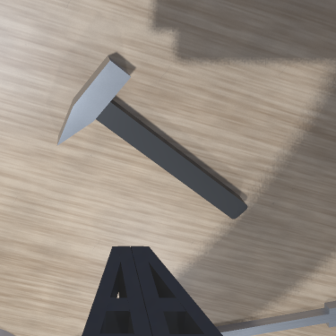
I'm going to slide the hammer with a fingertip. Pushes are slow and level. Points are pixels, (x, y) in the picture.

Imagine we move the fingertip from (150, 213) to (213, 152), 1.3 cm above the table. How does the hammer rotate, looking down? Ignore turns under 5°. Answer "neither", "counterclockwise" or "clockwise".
counterclockwise
